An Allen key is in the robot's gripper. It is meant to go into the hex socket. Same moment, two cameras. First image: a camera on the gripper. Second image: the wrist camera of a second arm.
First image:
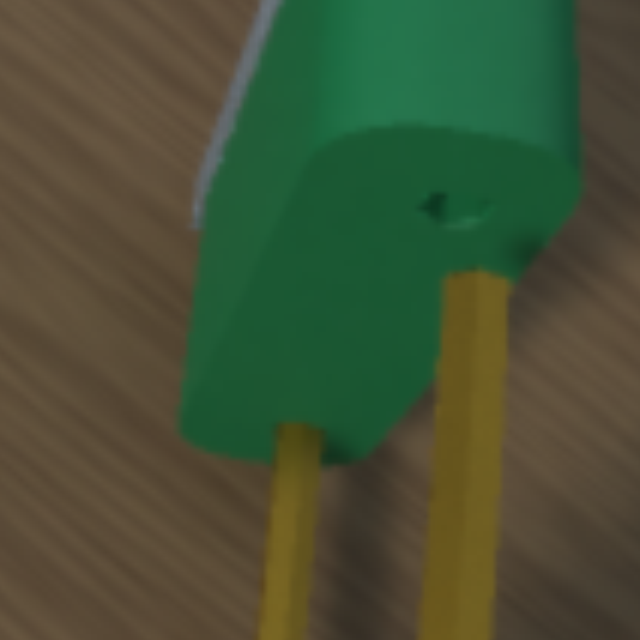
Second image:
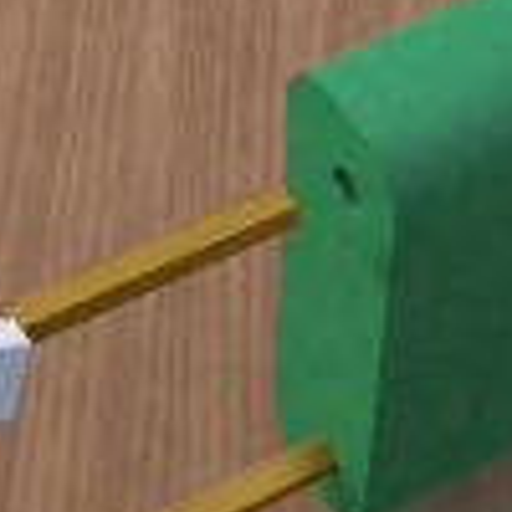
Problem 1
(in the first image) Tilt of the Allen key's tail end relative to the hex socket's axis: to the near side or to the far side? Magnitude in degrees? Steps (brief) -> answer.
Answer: Tip at [476, 282]
30 mm back along its center line: [456, 609]
If it were straight, that would be at [465, 610]
The difference has a component of 0.7 px to the near side
At about 2.92 px/mm, that's 0.7 / 2.92 = 0.2 mm
Its tail end leans asin(0.2 / 30) = 0° that way
=> 0°
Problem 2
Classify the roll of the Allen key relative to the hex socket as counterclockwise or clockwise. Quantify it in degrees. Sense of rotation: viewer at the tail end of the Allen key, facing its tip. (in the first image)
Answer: Hard to tell from this view: probably between 11° clockwise and 19° counterclockwise. I'd look again from closer, or from another side.
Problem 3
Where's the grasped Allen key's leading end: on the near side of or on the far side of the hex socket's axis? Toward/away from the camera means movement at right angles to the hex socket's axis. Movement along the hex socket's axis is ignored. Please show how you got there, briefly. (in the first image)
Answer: The first image: tip at [476, 282], hex socket at [455, 209]
The second image: tip at [288, 203], hex socket at [347, 190]
Let g be the gap along the axis, d the offset away from the first image's camera, and s the offset to the right in the first image
s ≈ 2.0 mm
In the first image it looks 6.5 mm out along the axis: 0.88 g + 0.48 d = 6.5
In the second image it looks -1.6 mm across the axis (down is positive): 0.77 d + 0.64 s = -1.6
Solving: g = 9.4 mm, d = -3.7 mm
=> near side
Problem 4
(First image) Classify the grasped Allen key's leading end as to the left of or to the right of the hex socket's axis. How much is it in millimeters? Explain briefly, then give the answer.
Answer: Tip at [476, 282], hex socket at [455, 209]
Gap along the axis ≈ 9.5 mm
Pushed straight in, it lands at [477, 190]
Its miss has a component of 21.8 px right
Scale that way ≈ 10.76 px/mm
Offset = 21.8 / 10.76 = 2.0 mm
=> right, 2.0 mm
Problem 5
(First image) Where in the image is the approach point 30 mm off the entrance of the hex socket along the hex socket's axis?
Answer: [444, 514]
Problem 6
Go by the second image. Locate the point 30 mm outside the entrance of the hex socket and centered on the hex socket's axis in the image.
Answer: [144, 286]
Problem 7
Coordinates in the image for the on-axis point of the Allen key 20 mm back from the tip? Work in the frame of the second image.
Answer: [148, 265]
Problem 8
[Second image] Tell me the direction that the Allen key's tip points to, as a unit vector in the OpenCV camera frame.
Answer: [0.88, -0.41, 0.25]
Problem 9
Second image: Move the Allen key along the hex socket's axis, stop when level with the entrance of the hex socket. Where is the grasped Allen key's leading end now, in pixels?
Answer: [352, 173]
